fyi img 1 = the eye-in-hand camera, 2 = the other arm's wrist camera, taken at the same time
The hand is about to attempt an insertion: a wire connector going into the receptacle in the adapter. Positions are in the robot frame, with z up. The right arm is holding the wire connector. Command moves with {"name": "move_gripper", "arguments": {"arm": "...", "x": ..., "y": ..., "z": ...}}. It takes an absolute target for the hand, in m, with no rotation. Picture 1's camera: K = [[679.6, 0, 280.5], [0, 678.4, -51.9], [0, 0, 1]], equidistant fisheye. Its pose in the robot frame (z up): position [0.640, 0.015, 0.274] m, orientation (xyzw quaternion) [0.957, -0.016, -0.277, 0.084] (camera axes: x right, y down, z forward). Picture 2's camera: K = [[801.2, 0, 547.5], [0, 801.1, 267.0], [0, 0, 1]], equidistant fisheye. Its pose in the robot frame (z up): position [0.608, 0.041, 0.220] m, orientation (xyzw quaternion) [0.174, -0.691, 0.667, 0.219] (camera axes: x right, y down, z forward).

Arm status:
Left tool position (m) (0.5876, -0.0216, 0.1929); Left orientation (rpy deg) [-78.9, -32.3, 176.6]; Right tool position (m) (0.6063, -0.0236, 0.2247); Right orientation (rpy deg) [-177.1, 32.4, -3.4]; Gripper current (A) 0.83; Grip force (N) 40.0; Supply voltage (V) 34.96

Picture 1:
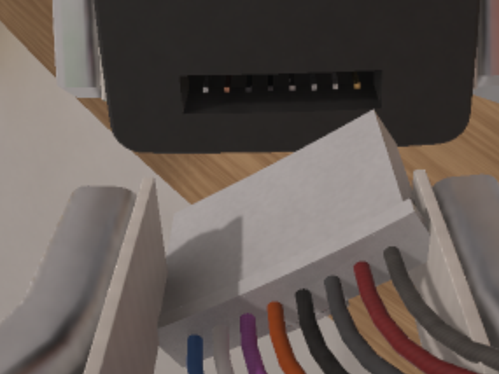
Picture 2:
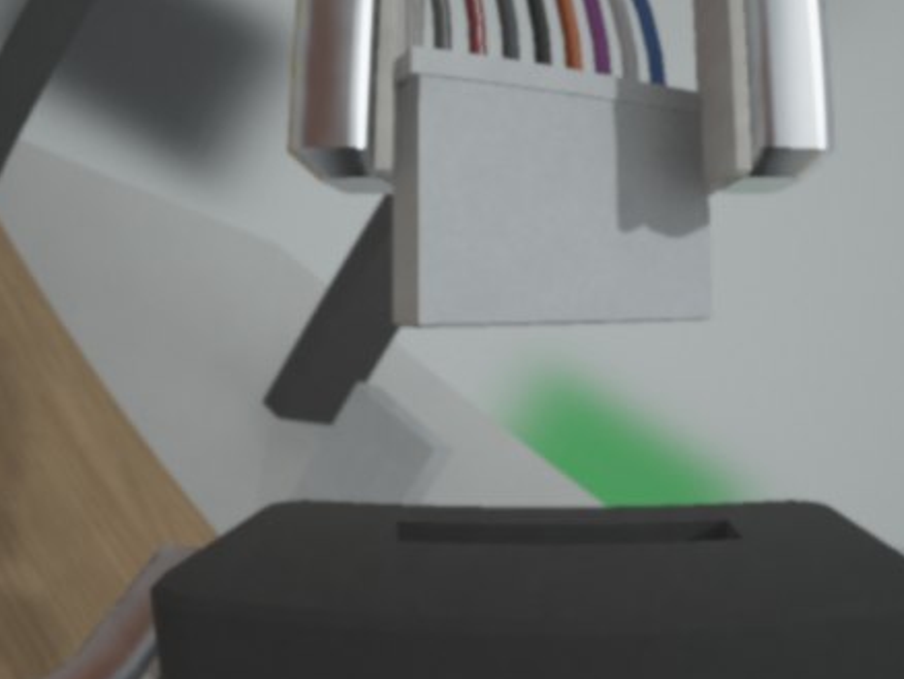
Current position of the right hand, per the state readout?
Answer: (0.6063, -0.0236, 0.2247)

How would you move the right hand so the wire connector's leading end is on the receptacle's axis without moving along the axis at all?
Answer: {"name": "move_gripper", "arguments": {"arm": "right", "x": 0.6067, "y": -0.0206, "z": 0.2248}}

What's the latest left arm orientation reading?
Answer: [-78.9, -32.3, 176.6]
